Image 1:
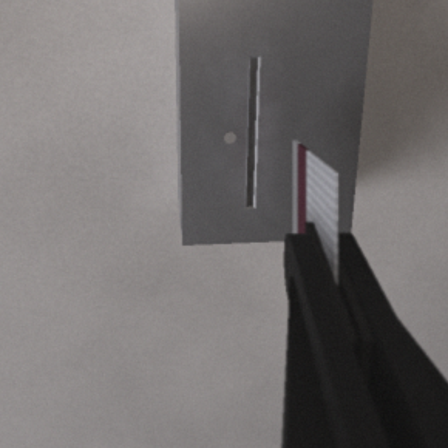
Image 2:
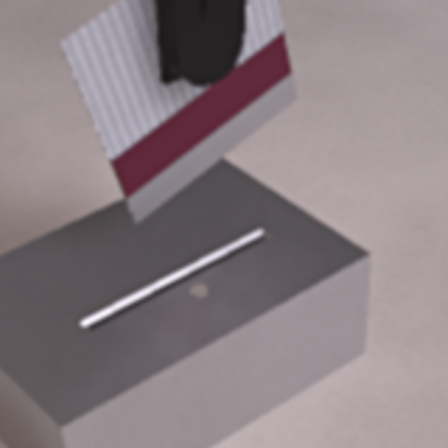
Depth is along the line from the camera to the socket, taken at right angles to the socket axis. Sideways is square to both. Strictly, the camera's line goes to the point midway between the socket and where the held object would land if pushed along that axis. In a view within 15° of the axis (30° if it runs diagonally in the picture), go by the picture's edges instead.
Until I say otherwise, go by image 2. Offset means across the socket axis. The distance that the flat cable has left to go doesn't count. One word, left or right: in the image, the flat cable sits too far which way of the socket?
right
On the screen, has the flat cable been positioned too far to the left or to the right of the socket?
It has been positioned too far to the right.
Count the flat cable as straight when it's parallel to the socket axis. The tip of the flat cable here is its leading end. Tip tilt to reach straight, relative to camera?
11° toward the camera.
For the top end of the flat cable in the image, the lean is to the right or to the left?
left
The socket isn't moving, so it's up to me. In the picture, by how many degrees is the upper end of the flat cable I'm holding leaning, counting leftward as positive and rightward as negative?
11°
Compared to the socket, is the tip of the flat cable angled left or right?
Right.
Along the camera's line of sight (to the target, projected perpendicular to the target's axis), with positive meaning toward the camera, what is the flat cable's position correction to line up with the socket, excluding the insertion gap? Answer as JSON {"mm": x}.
{"mm": 10.9}
